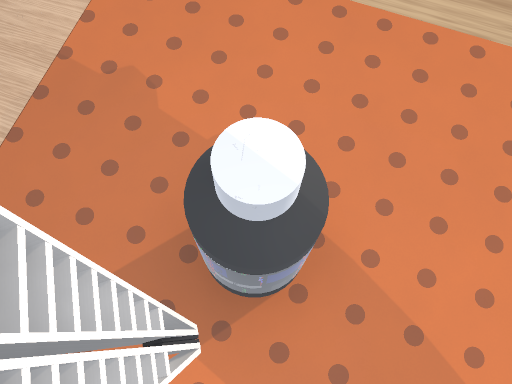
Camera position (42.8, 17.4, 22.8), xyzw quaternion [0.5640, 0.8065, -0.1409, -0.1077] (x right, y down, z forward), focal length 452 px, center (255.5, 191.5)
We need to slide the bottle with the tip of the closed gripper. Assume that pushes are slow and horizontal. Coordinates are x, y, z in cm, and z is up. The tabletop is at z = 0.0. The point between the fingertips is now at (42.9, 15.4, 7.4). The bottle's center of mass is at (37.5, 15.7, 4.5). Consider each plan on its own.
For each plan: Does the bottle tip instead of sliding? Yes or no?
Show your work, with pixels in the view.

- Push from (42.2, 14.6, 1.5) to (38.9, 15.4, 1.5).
Center of mass: (255, 220)
Path: (195, 326) to (237, 261)
The push is 1.5 cm up, and the edge of the base is 2.6 cm past the center of mass.
Tipping takes table friction over about 1.7, and most tables have less.
Answer: No

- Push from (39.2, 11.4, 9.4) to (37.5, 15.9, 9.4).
Center of mass: (255, 220)
Path: (110, 178) to (262, 176)
The push is 9.4 cm up, and the edge of the base is 2.6 cm past the center of mass.
Tipping takes table friction over about 0.3, and most tables have more.
Answer: Yes

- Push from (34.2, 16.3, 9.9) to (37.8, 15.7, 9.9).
Center of mass: (255, 220)
Path: (306, 90) to (253, 178)
The push is 9.9 cm up, and the edge of the base is 2.6 cm past the center of mass.
Tipping takes table friction over about 0.3, and most tables have more.
Answer: Yes

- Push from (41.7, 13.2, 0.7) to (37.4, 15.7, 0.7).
Center of mass: (255, 220)
Path: (174, 306) to (254, 241)
The push is 0.7 cm up, and the edge of the base is 2.6 cm past the center of mass.
Tipping takes table friction over about 3.7, and most tables have less.
Answer: No

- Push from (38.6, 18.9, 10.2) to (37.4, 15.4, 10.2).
Center of mass: (255, 220)
Path: (349, 235) to (249, 159)
The push is 10.2 cm up, and the edge of the base is 2.6 cm past the center of mass.
Tipping takes table friction over about 0.3, and most tables have more.
Answer: Yes

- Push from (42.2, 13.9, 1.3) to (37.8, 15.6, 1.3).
Center of mass: (255, 220)
Path: (181, 320) to (250, 244)
The push is 1.3 cm up, and the edge of the base is 2.6 cm past the center of mass.
Tipping takes table friction over about 2.0, and most tables have less.
Answer: No
